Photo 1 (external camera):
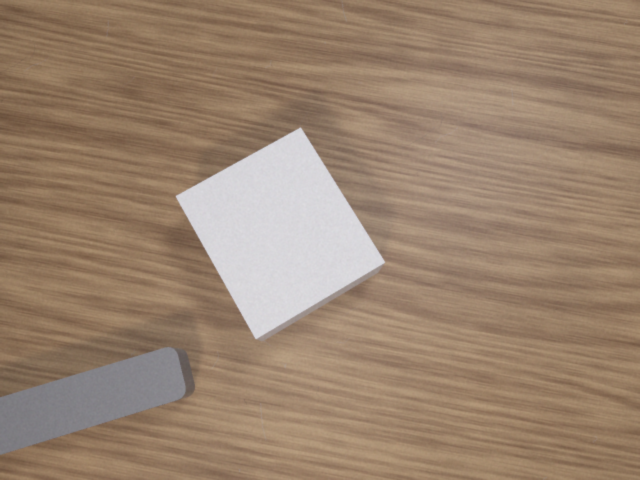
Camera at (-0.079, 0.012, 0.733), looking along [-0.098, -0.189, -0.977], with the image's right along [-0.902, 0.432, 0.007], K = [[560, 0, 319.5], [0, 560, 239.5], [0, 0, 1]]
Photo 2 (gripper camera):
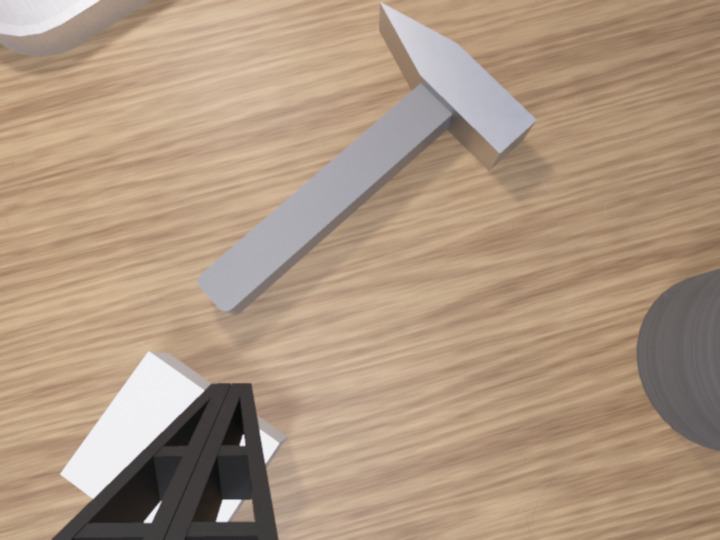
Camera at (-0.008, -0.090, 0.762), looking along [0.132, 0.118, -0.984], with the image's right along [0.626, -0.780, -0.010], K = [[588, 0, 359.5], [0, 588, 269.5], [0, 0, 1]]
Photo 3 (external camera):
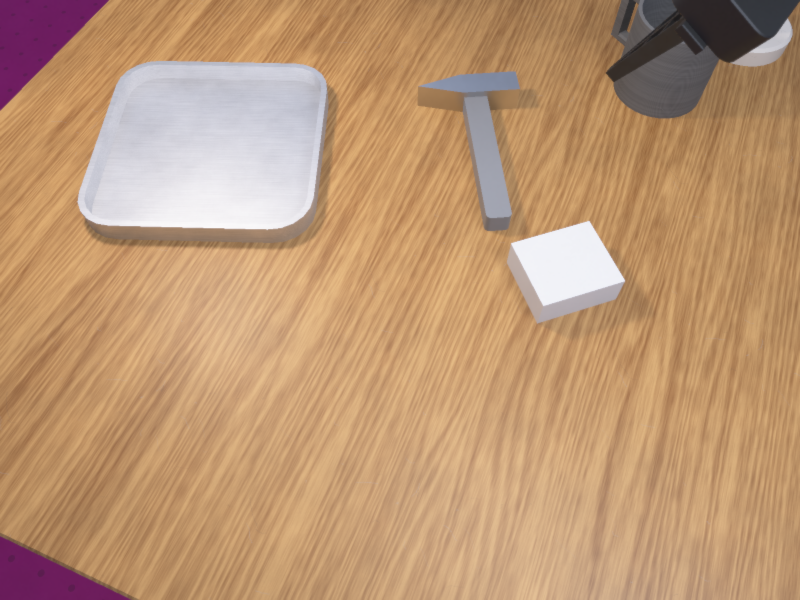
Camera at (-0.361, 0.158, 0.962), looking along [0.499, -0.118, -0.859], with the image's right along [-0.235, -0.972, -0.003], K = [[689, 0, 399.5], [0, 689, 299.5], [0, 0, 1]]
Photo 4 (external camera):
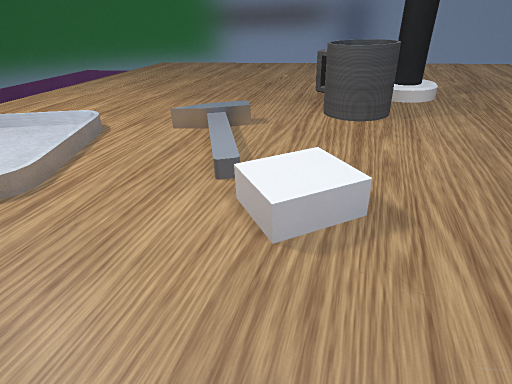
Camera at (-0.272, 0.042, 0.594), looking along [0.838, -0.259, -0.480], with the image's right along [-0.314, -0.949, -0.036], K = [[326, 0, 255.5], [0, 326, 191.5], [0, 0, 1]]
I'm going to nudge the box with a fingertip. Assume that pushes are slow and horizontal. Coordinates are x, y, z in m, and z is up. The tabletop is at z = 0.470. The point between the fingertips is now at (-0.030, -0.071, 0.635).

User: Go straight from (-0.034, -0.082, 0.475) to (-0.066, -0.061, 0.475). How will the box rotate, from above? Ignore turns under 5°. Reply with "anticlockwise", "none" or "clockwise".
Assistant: clockwise
